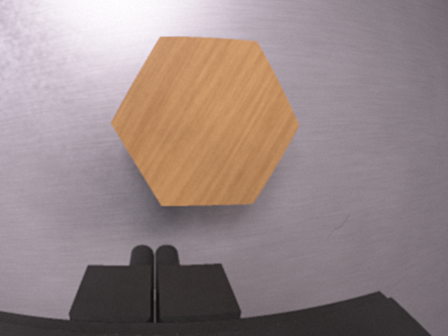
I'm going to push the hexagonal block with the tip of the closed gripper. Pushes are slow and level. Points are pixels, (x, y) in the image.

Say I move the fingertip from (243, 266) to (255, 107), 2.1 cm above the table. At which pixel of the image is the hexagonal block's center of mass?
(203, 120)

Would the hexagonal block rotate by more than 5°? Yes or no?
Yes
